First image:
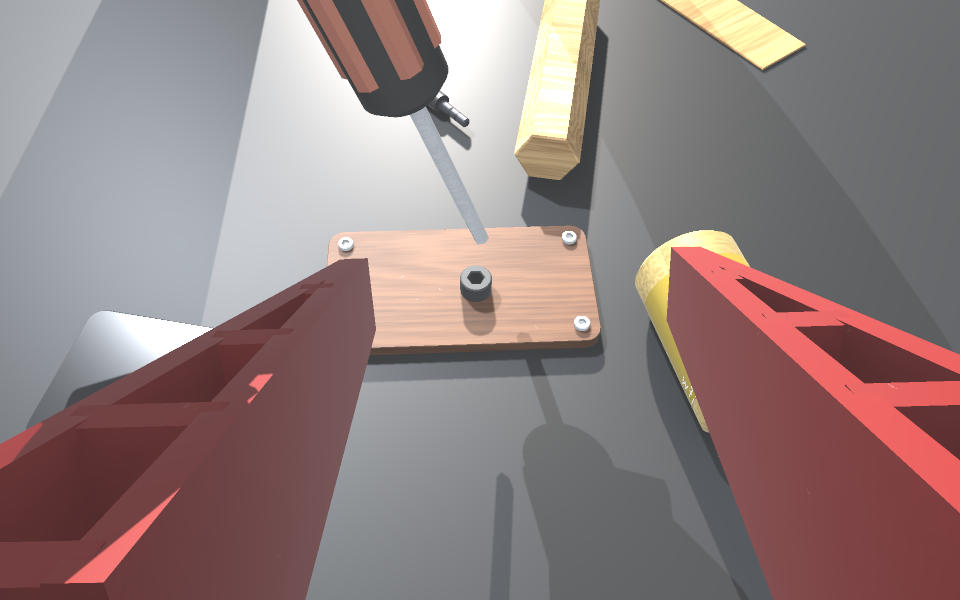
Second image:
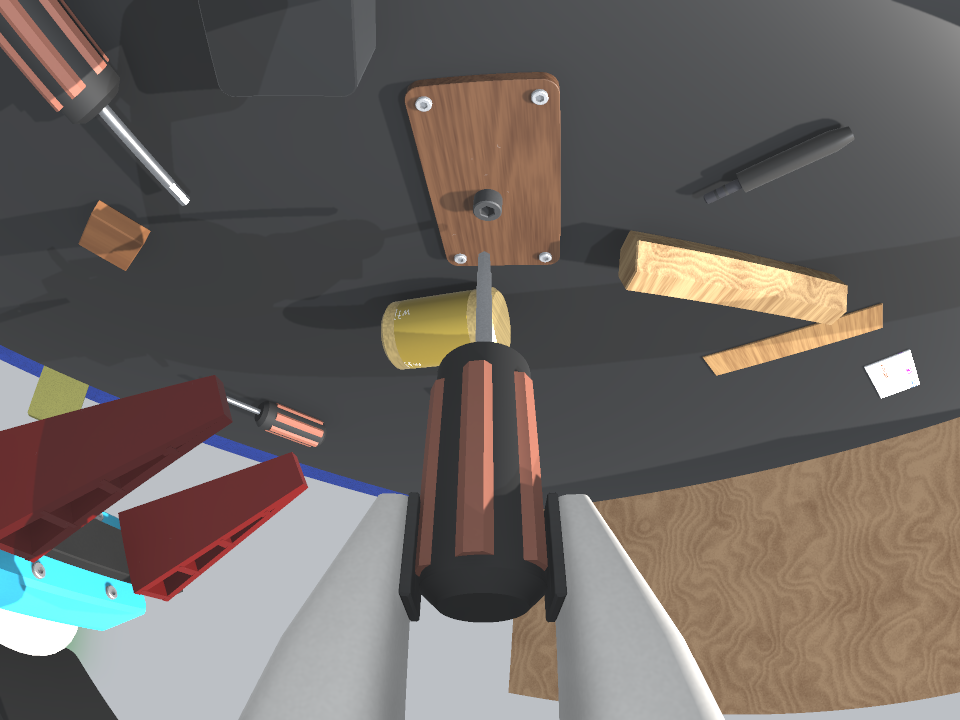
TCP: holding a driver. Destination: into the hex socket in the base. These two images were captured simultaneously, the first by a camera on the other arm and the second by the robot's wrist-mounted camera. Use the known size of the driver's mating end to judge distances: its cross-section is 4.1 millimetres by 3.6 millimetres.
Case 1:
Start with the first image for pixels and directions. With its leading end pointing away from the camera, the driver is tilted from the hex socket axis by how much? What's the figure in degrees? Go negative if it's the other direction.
-4
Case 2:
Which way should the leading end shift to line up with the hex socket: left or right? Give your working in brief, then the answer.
Leading end at (482, 239), hex socket at (476, 277)
Gap along the axis ≈ 17.5 mm
Pushed straight in, it lands at (481, 277)
Its miss has a component of 5.3 px right
Scale that way ≈ 3.42 px/mm
Offset = 5.3 / 3.42 = 1.5 mm
Answer: left
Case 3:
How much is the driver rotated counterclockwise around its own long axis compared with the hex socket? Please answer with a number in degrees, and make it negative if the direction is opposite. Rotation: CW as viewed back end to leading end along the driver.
-6
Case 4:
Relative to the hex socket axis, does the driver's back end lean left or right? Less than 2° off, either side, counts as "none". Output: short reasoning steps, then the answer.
Leading end at (482, 239)
50 mm back along its center line: (408, 91)
If it were straight, that would be at (485, 92)
The difference has a component of 78.3 px left
At about 4.6 px/mm, that's 78.3 / 4.6 = 17.0 mm
Its back end leans asin(17.0 / 50) = 20° that way, so its leading end points right
Answer: left
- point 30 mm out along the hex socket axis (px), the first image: (476, 209)
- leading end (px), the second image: (484, 256)
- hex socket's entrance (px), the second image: (487, 211)
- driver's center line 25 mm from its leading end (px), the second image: (484, 304)
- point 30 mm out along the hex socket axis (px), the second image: (481, 286)
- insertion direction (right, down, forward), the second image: [0.07, -0.89, 0.46]
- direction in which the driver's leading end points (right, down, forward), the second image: [0.01, -0.67, 0.74]
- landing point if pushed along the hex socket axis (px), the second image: (487, 215)
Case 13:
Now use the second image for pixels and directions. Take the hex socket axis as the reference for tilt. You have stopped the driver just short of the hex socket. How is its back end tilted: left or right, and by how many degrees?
Right, 2°
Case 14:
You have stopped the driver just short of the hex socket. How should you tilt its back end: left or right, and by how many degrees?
Left, 2°
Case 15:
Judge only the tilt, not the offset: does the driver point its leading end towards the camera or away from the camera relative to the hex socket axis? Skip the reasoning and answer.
away
